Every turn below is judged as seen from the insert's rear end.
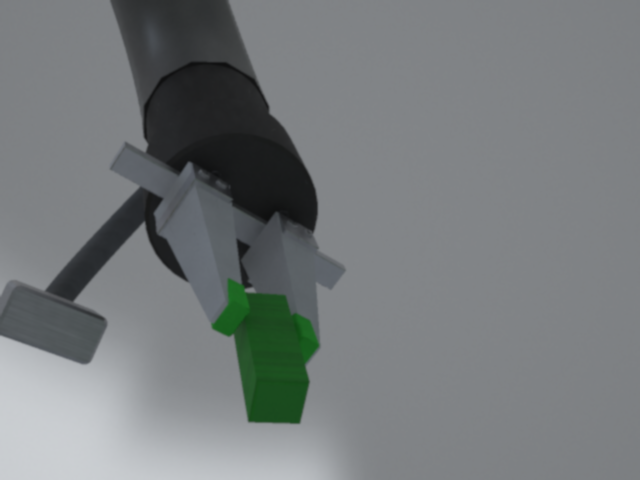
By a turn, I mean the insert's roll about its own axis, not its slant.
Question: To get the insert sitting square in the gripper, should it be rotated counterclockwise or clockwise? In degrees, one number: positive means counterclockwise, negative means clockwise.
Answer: 26
